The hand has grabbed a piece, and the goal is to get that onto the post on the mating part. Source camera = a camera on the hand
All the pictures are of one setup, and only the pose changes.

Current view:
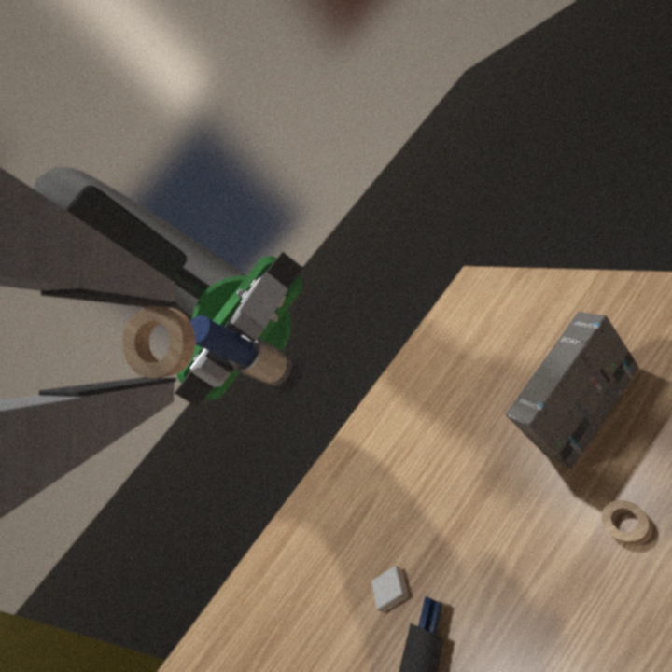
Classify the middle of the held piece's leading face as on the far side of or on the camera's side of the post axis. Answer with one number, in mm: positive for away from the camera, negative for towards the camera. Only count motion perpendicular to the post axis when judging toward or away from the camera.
-2.6

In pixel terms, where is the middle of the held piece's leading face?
(166, 341)

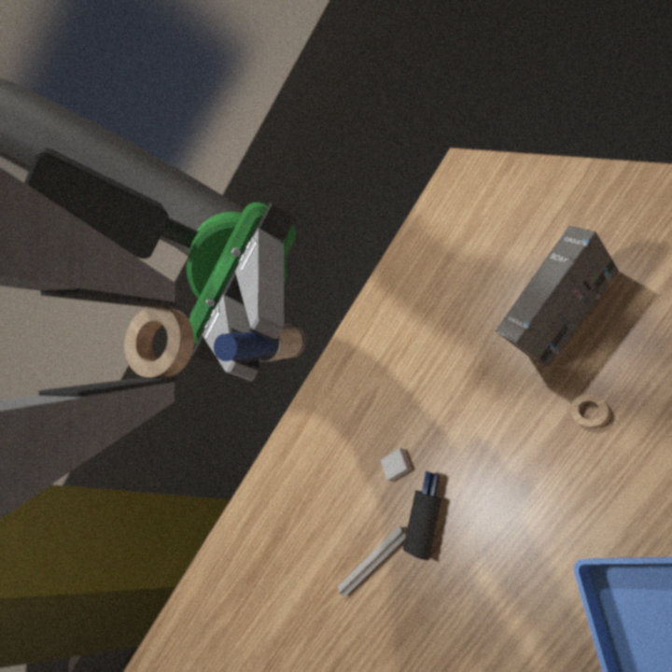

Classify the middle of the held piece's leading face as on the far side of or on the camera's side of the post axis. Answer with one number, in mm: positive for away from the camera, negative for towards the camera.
4.1

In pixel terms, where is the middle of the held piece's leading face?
(167, 343)

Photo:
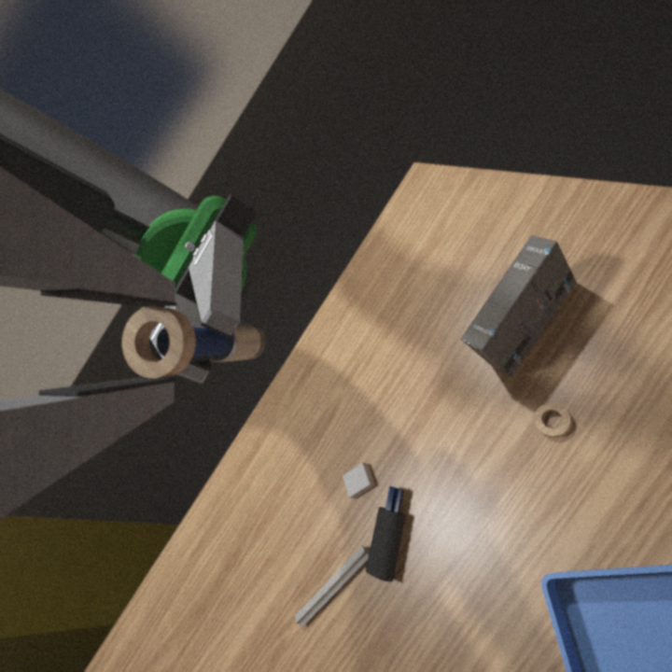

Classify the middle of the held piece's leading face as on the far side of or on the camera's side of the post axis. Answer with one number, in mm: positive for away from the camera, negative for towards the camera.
0.0

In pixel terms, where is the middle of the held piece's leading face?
(166, 341)

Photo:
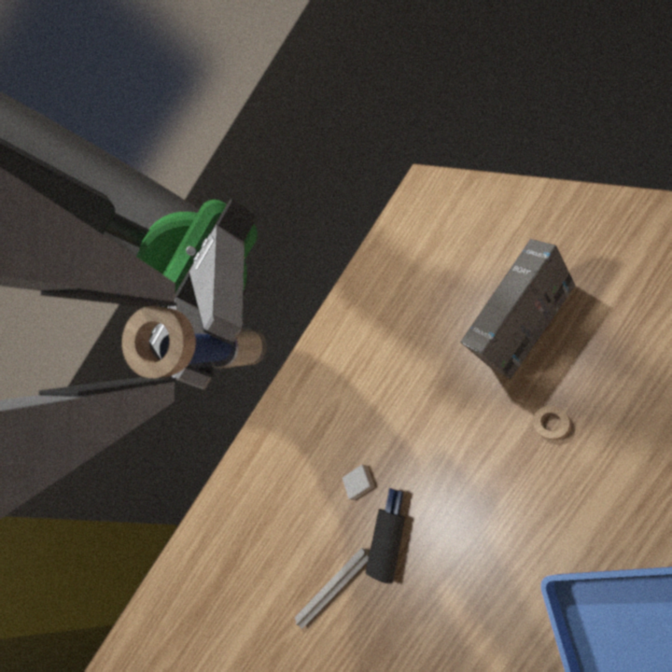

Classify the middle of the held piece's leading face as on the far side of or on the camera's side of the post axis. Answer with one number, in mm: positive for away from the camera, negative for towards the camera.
0.6

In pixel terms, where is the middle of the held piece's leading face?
(166, 341)

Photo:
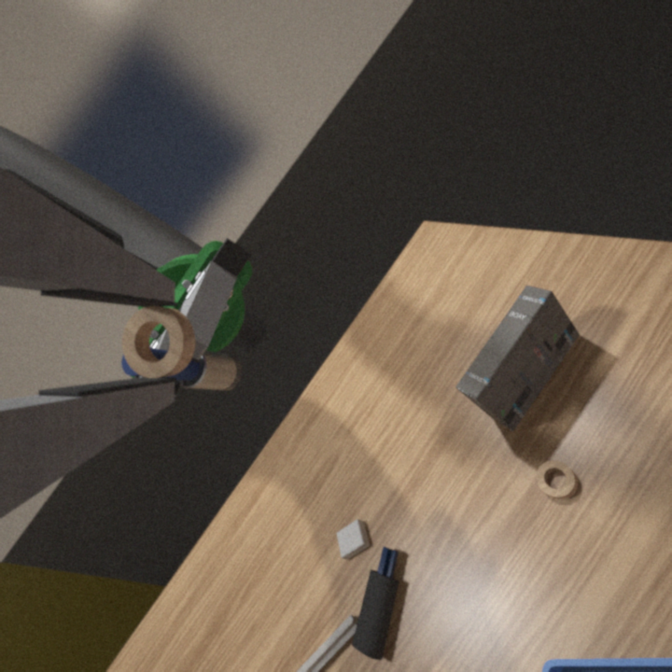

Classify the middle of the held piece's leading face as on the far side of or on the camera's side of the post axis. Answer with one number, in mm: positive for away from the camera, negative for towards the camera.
-14.5

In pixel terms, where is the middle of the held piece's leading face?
(166, 341)

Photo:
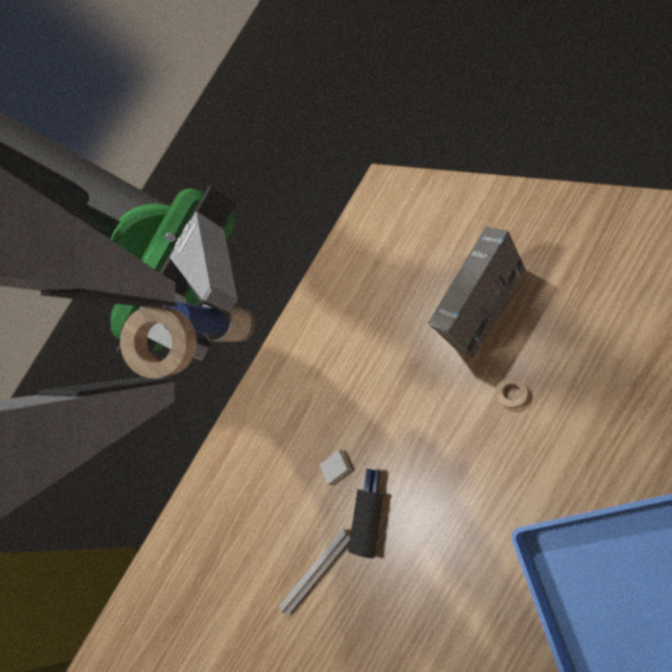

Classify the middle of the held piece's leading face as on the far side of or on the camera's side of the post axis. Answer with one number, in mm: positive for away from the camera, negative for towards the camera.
-1.4

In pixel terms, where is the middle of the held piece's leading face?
(165, 341)

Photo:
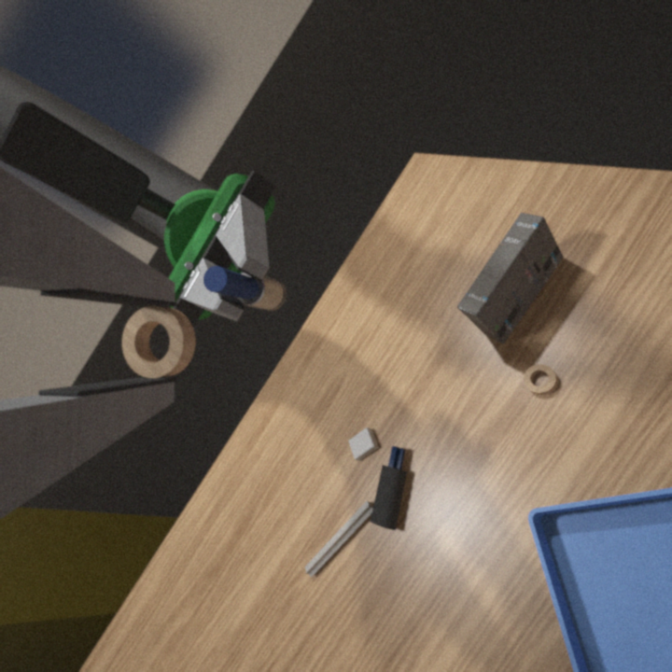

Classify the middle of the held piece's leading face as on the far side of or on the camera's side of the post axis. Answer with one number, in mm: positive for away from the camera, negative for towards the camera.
-4.2

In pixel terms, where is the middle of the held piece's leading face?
(166, 341)

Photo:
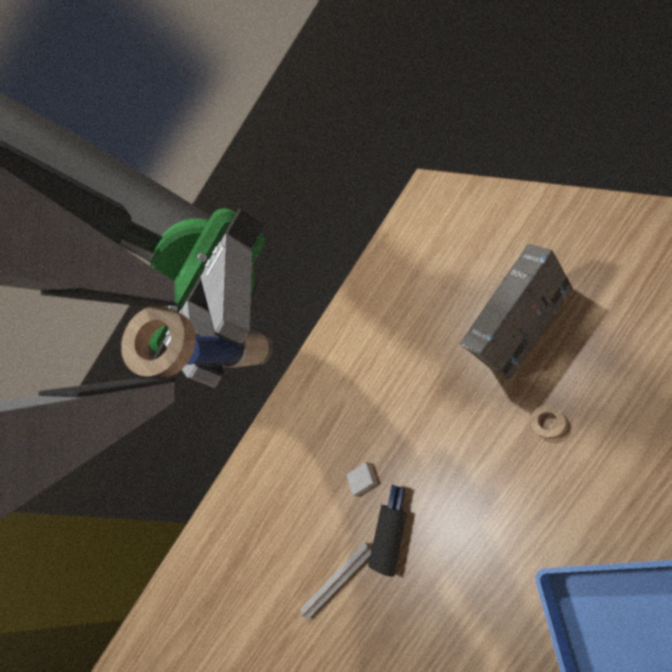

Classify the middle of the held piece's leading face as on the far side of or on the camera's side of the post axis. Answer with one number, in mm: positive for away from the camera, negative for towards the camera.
-2.9

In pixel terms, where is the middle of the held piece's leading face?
(165, 344)
